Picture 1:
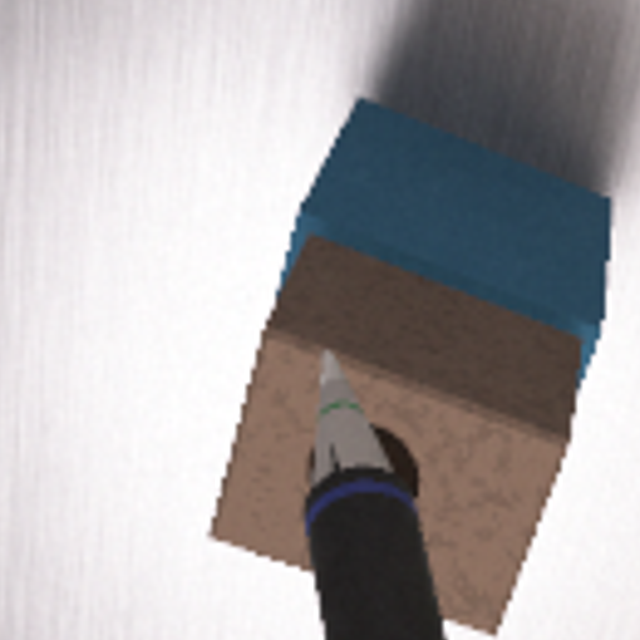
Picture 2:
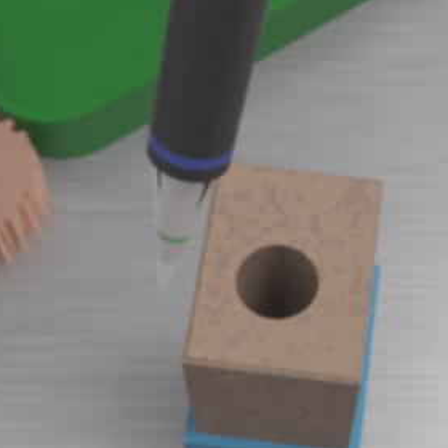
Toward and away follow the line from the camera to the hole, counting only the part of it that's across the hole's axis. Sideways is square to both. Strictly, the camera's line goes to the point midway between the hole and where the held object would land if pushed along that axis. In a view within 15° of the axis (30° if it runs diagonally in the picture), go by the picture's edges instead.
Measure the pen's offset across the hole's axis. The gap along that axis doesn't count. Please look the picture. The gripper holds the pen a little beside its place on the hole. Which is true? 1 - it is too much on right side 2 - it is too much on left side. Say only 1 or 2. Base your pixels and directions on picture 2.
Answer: 2
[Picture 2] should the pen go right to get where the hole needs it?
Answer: yes
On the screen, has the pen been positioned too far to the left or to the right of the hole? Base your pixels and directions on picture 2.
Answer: It has been positioned too far to the left.
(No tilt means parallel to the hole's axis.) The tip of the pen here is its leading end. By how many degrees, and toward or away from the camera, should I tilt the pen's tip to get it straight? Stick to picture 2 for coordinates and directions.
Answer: 16 degrees, away from the camera.
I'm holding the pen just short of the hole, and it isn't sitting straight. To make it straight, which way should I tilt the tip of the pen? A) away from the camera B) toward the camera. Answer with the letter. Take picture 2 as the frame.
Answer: A
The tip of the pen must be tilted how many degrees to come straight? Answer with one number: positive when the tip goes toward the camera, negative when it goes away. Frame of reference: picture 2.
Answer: -16°
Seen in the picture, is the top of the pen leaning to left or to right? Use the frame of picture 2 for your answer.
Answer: right
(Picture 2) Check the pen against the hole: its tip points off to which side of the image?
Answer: Left
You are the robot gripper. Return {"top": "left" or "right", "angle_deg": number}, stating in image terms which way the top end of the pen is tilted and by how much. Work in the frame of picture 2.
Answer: {"top": "right", "angle_deg": 14}
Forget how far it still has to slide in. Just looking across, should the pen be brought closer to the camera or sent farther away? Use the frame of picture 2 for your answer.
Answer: farther away
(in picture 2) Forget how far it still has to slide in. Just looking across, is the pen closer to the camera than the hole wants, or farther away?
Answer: closer
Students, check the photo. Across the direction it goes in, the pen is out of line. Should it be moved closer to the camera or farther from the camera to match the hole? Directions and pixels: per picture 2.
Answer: Farther
